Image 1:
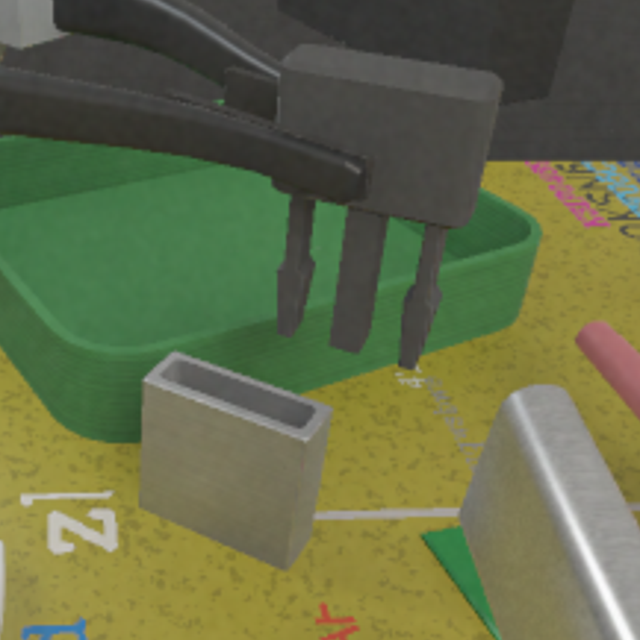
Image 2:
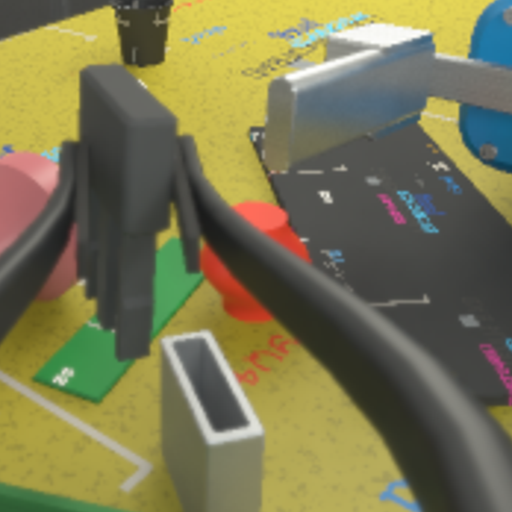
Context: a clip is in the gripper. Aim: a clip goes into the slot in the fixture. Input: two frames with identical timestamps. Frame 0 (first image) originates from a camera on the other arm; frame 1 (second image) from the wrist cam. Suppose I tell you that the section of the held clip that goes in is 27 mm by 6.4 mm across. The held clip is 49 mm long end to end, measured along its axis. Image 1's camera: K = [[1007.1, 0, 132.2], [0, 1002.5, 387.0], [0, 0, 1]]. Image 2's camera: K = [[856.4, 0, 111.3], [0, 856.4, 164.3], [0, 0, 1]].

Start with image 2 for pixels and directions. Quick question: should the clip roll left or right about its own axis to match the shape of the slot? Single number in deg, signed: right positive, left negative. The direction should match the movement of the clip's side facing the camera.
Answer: -5

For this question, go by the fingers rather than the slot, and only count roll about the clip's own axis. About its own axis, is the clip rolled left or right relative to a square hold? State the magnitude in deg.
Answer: Right, 16°

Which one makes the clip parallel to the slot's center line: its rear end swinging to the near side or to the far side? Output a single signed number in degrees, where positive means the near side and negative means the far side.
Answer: 1

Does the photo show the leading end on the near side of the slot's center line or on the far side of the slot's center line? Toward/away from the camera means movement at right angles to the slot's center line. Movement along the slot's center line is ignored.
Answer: Far side

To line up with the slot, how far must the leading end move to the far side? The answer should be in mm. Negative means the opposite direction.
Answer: -9

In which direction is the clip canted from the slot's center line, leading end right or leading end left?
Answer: Left

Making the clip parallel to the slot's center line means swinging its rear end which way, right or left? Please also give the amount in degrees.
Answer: Left, 4°

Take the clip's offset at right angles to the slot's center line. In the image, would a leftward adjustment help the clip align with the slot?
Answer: No
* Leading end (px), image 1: (349, 342)
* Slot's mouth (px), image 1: (236, 392)
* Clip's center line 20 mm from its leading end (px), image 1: (363, 243)
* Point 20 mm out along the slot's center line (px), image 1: (246, 292)
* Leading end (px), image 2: (114, 323)
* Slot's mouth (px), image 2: (208, 381)
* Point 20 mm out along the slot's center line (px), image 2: (209, 293)
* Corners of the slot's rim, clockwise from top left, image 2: (170, 341), (203, 335), (252, 426), (213, 433)
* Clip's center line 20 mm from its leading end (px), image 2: (118, 235)
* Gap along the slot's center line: 7 mm
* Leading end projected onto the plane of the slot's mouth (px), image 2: (115, 351)
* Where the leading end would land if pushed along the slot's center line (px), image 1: (343, 375)
